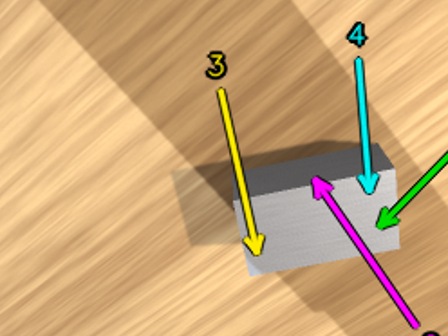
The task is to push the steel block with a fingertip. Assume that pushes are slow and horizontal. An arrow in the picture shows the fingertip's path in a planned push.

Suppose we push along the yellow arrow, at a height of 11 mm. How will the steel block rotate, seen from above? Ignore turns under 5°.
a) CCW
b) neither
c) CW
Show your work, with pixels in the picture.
The push goes from (220, 90) to (256, 252).
In the picture, it goes mostly down.
The center of mass is at (313, 209).
The push's line passes left of the center of mass.
Pushing down, left of the center of mass, turns it counterclockwise.
Answer: a
